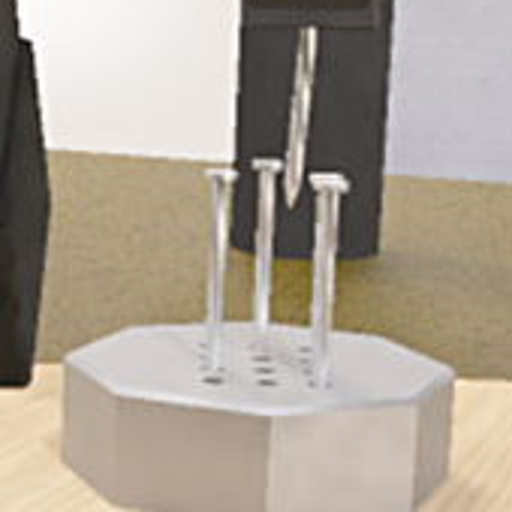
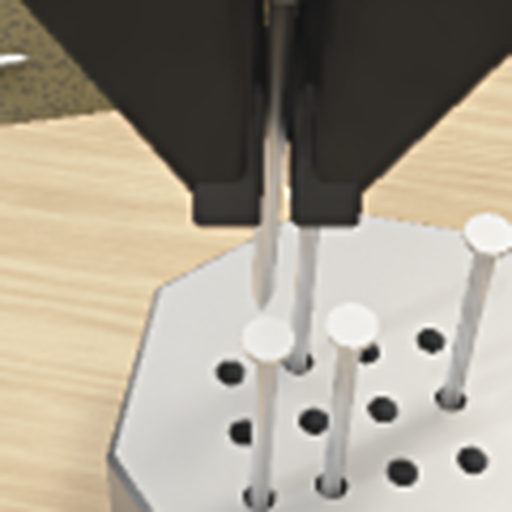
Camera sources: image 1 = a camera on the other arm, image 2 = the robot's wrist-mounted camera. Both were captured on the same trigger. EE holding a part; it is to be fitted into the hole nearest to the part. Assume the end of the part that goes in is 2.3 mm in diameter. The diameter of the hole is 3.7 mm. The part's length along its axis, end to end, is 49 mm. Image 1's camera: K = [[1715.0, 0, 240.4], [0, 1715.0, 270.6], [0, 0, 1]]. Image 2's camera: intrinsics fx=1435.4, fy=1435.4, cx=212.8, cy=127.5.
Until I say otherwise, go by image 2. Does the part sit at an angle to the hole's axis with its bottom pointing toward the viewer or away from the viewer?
Away
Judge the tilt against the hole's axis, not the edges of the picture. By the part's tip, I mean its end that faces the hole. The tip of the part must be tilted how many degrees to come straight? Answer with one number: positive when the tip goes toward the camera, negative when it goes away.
+3°
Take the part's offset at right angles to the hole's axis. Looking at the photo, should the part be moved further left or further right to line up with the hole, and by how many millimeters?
Further left, 1.3 mm
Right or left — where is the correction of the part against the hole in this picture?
Left
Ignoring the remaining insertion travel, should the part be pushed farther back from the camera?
Yes.
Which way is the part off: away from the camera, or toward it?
toward
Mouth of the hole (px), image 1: (266, 382)
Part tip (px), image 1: (289, 206)
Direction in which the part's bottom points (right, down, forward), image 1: [-0.10, 0.98, 0.17]
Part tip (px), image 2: (261, 310)
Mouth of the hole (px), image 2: (244, 432)
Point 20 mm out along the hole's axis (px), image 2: (248, 337)
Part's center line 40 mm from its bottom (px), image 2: (278, 47)
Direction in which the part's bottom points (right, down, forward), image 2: [-0.01, 0.63, 0.78]
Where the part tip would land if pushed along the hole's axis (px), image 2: (254, 448)
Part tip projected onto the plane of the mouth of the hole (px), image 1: (280, 382)
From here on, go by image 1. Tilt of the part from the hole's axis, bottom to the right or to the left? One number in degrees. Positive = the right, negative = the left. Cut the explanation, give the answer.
-3
